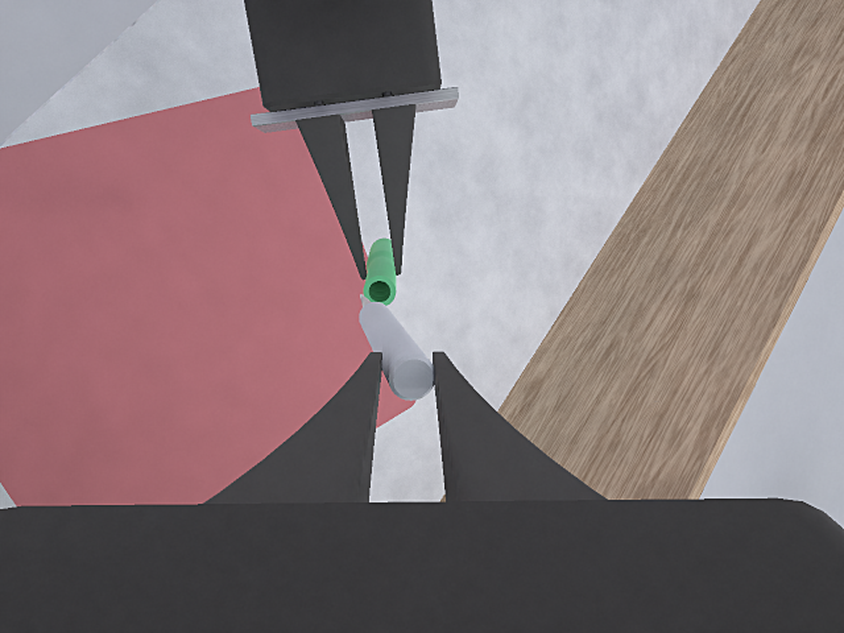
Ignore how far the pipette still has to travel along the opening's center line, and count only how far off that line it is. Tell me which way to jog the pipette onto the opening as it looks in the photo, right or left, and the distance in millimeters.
Right, 8 millimeters
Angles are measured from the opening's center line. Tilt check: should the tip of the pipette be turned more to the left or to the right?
right
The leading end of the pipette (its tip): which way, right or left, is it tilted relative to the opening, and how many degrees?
Left, 9°
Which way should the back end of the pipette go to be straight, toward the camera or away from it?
Away from the camera, by 7°.
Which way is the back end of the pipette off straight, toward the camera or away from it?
Toward the camera, by 7°.
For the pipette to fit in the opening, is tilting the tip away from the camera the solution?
No
